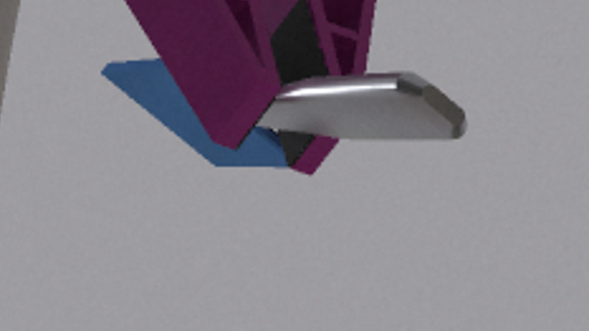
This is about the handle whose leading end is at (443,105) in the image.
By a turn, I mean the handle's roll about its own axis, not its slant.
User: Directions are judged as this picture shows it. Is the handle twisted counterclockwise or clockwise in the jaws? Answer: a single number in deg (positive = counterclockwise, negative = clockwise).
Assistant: -20
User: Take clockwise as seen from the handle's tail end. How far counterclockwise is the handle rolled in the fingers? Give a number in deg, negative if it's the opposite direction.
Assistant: 20
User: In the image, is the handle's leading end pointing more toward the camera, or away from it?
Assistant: Toward
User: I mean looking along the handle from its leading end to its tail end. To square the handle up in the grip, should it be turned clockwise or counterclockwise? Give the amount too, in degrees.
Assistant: Counterclockwise, 20 degrees
